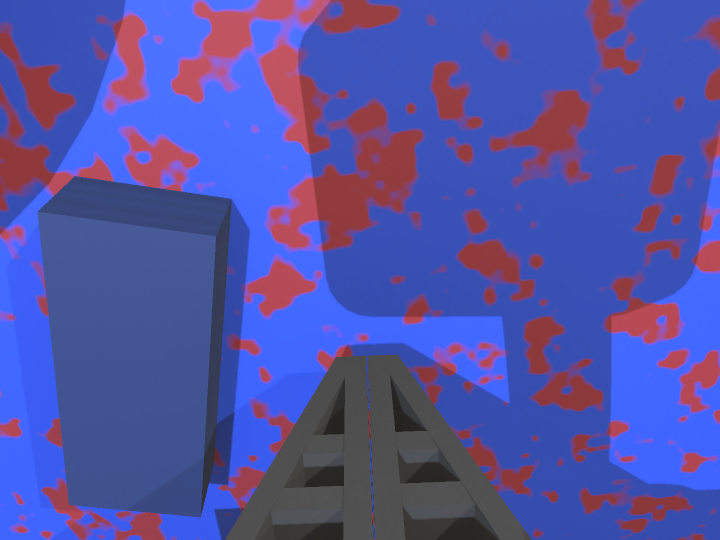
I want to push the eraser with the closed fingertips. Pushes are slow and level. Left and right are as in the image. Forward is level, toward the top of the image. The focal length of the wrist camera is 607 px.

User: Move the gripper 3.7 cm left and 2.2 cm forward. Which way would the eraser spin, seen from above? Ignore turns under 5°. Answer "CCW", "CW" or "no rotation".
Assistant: CCW
